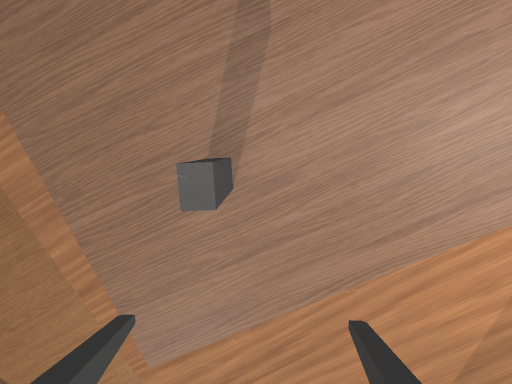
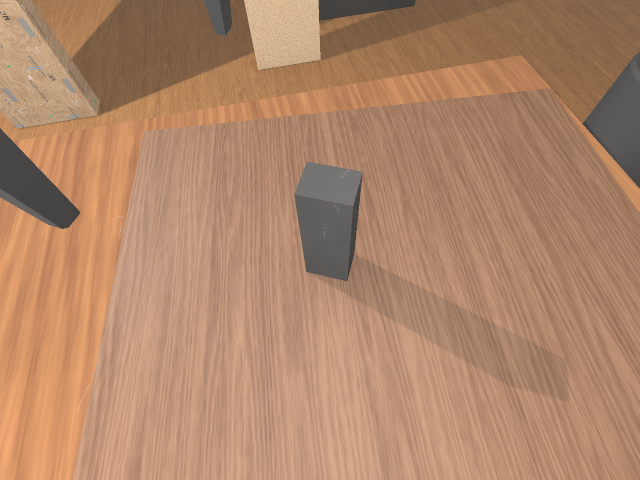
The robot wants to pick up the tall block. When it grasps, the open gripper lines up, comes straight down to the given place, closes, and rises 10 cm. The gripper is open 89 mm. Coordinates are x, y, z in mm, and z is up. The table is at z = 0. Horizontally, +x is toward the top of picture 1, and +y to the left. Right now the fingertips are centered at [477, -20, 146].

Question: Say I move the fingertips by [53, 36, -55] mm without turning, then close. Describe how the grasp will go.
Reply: The fingers miss it, and close on air.

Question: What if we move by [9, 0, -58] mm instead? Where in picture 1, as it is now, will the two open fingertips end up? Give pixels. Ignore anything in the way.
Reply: [178, 249] and [320, 251]

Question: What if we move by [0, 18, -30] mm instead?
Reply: [128, 283] and [295, 286]

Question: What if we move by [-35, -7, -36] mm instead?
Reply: [181, 336] and [338, 340]

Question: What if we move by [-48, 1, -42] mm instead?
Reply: [172, 347] and [320, 351]

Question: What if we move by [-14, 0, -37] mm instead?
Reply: [168, 300] and [326, 304]

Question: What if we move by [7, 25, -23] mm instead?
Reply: [107, 276] and [284, 280]

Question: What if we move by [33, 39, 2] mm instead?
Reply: [30, 243] and [253, 247]

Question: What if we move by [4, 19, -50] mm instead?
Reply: [142, 260] and [290, 263]
